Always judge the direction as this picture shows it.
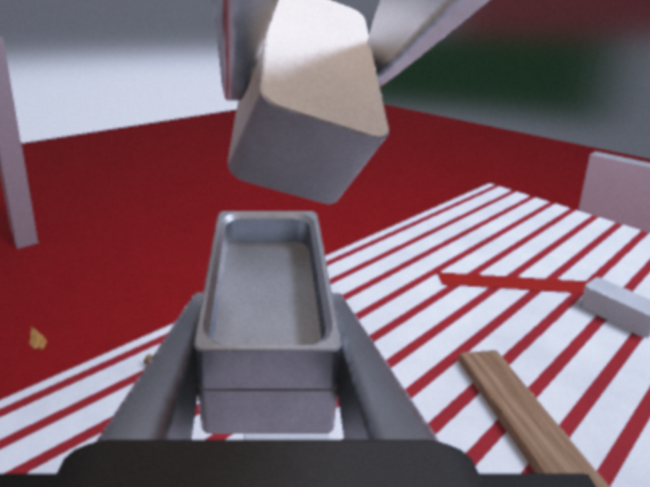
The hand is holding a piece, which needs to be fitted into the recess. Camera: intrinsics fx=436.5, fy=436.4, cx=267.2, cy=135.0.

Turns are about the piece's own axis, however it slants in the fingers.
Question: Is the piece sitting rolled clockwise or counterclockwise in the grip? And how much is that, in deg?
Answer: clockwise, 18.2 degrees

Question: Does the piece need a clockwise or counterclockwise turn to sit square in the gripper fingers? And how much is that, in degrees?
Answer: counterclockwise, 18.2 degrees
